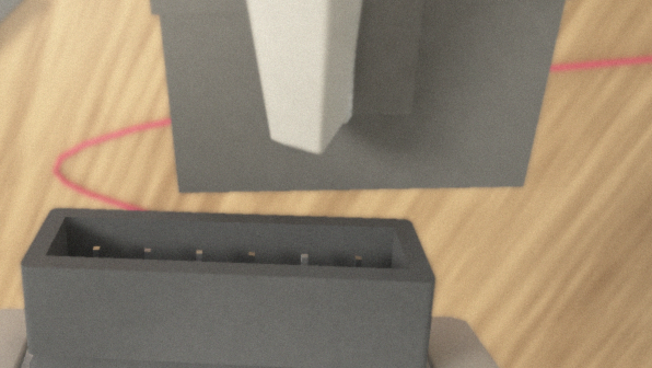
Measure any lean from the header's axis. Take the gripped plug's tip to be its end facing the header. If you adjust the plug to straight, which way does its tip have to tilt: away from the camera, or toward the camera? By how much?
Toward the camera, 15 degrees

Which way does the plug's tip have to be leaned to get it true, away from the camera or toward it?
Toward

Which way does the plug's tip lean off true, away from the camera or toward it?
Away

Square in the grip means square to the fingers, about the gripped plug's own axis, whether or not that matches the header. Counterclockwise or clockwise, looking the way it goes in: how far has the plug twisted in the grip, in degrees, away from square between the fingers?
counterclockwise, 28 degrees

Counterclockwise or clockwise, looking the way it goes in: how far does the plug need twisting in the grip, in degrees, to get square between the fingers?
clockwise, 28 degrees

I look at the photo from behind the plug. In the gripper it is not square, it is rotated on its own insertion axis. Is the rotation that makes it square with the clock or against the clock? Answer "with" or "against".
with

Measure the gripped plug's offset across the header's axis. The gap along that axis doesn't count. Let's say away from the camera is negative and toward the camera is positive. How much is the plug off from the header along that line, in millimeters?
-8 mm

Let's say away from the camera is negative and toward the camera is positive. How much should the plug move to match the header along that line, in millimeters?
+8 mm

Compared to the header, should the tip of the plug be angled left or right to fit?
Left.

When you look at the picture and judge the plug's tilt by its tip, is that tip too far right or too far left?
The tip is too far right.

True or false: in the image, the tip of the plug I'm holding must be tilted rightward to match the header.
False

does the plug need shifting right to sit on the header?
no

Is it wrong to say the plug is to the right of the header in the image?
No
